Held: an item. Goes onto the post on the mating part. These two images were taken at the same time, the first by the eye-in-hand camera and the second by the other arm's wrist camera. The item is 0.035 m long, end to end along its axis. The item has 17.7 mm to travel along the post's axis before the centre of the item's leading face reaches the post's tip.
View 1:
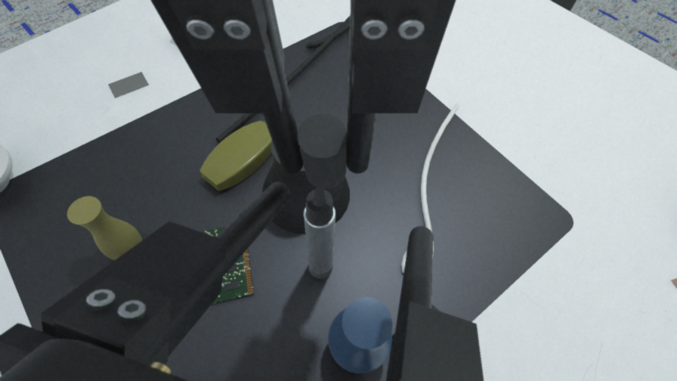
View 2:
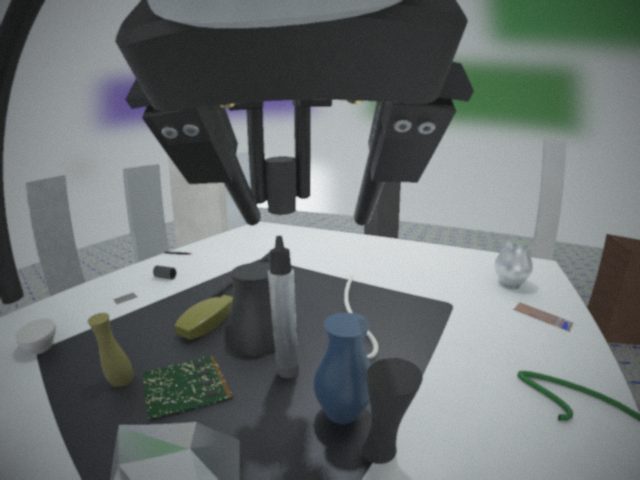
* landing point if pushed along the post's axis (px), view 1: (325, 188)
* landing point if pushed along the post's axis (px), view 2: (283, 235)
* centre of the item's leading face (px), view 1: (325, 169)
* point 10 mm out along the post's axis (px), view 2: (278, 221)
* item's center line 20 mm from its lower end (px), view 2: (280, 181)
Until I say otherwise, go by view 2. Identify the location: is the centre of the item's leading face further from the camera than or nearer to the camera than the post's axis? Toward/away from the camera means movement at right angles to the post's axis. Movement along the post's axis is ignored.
further
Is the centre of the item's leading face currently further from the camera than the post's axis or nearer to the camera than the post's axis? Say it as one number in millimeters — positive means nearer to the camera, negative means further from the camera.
-2
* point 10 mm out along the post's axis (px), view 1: (319, 180)
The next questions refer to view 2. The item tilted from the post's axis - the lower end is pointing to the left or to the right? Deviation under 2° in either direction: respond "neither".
neither
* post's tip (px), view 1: (319, 190)
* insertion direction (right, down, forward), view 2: [0.01, 0.96, 0.28]
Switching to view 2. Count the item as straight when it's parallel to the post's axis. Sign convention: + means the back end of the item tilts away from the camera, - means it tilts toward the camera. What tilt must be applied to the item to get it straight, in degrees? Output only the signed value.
+10
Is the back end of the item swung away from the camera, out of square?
No
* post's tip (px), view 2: (279, 236)
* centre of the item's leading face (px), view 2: (282, 209)
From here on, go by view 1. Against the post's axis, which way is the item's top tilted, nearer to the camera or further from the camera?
nearer
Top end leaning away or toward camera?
toward
